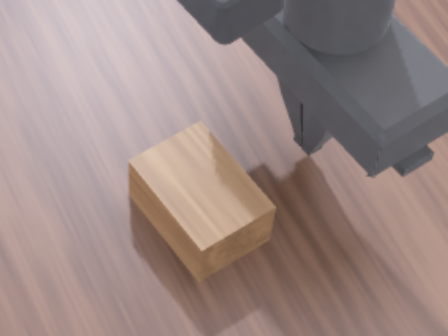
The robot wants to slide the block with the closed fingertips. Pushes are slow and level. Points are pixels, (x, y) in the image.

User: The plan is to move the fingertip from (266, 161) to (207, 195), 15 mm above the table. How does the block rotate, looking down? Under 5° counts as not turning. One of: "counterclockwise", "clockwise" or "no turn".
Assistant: no turn
